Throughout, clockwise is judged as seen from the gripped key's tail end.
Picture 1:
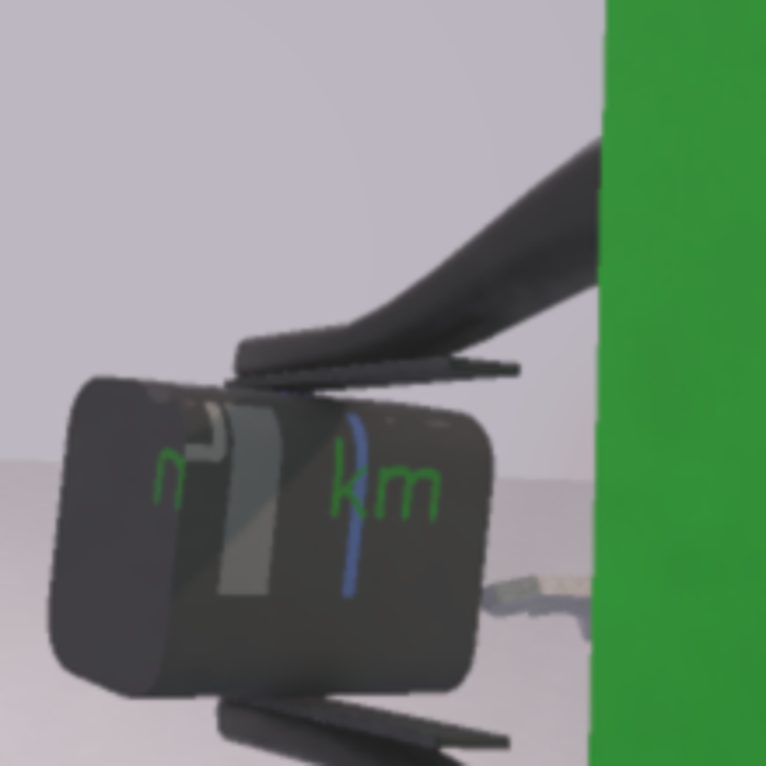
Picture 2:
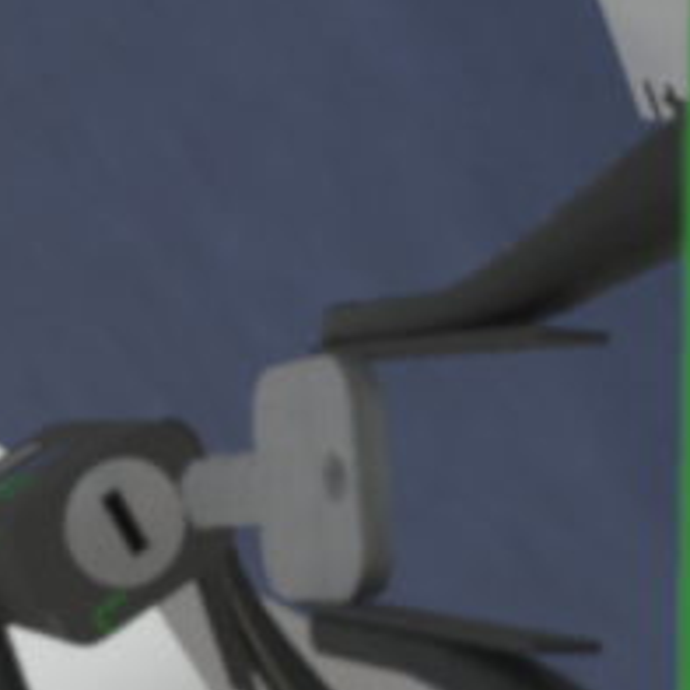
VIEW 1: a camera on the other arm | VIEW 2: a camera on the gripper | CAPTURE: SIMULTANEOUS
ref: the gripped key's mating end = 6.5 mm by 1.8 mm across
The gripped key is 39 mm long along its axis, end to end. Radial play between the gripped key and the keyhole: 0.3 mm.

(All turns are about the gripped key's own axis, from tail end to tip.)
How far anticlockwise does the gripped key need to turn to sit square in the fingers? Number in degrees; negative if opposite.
-5.5
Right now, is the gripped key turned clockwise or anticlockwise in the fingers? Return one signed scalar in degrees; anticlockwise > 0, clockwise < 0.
5.5
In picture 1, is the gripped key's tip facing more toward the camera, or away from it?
toward
